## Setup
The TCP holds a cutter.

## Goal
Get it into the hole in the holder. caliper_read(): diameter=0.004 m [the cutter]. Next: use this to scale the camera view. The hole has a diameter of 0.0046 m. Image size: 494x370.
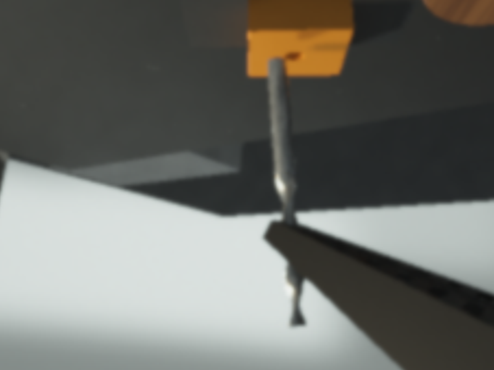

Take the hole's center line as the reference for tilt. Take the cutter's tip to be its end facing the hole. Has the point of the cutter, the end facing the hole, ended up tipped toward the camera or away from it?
Toward the camera
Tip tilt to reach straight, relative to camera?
6° away from the camera.
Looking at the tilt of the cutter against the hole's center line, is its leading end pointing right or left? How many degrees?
2° left
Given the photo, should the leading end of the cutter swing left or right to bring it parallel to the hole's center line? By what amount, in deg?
2° right
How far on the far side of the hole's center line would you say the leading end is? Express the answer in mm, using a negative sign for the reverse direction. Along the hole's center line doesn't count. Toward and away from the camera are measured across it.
-5
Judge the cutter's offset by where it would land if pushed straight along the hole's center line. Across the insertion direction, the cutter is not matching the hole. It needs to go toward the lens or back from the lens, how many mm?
Back from the lens, 5 mm.
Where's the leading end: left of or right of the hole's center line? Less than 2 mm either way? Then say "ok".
Left
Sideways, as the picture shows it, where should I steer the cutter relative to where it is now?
Further right
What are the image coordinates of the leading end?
(276,59)
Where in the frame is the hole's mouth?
(294,56)
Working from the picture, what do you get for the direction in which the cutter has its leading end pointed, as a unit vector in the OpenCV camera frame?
[-0.07, -0.98, 0.17]
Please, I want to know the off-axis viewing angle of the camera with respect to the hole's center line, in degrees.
66
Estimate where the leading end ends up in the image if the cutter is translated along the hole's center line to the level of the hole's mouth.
(276,47)
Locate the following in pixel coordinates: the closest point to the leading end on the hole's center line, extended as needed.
(294,67)
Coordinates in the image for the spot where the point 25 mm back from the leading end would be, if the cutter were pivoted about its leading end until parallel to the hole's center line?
(280,174)
